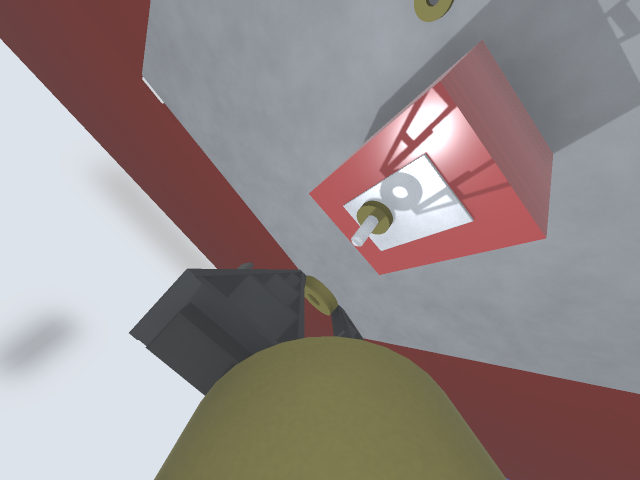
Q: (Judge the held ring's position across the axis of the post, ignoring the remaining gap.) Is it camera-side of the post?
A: No.
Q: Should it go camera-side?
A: Yes.
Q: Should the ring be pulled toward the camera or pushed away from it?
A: pulled
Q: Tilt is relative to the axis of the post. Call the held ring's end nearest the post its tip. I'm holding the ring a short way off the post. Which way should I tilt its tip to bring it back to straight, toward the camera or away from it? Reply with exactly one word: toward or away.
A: away
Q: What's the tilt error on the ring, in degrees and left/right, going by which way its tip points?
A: 7° right
